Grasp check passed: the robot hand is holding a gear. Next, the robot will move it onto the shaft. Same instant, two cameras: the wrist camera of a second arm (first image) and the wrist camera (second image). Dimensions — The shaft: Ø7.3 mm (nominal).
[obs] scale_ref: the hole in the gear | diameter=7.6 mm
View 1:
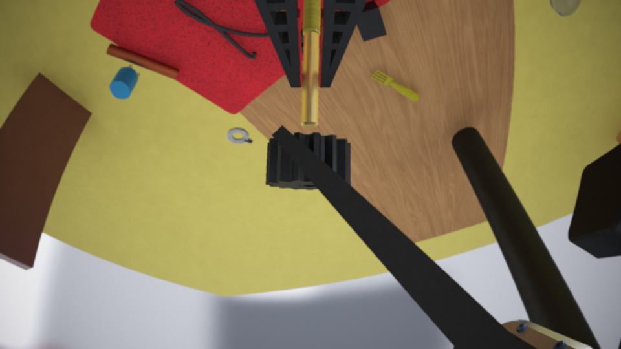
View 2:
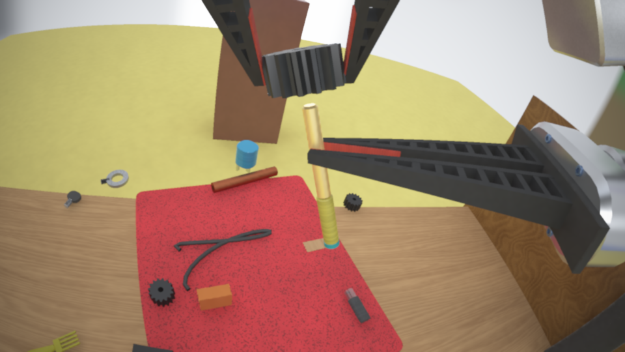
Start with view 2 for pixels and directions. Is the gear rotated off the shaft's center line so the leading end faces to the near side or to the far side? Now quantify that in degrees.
0.0°

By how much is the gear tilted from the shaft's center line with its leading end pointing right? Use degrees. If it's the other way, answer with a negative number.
0.1
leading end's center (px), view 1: (308, 144)
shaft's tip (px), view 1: (309, 126)
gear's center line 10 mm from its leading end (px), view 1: (308, 167)
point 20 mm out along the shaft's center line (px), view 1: (308, 172)
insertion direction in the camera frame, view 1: [0.02, -0.99, 0.15]
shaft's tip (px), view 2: (309, 105)
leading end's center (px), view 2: (306, 87)
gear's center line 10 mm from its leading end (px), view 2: (303, 65)
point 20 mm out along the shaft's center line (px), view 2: (302, 61)
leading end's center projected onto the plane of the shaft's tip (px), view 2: (309, 105)
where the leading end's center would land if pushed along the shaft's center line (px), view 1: (309, 126)
